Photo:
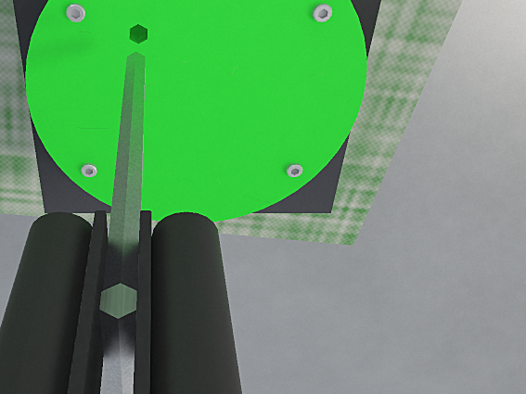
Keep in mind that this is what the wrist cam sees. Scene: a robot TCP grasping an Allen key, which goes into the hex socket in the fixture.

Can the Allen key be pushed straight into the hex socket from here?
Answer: Yes. It's lined up and straight, so guide it straight in.
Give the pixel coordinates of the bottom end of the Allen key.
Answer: (136, 60)
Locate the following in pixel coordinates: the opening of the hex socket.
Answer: (138, 34)
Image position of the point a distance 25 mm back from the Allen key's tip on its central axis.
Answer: (133, 110)
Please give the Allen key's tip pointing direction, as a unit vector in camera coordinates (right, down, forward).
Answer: [-0.01, -0.52, 0.85]
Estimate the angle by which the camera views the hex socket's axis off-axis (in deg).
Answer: 21.6
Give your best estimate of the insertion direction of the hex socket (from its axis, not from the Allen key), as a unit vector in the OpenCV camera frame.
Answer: [0.00, -0.52, 0.85]
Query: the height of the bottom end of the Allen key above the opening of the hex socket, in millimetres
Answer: 18
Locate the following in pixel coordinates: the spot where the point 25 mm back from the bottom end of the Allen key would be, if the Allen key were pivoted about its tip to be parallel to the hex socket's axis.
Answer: (132, 110)
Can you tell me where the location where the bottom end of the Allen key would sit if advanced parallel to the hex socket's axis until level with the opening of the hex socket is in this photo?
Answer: (138, 34)
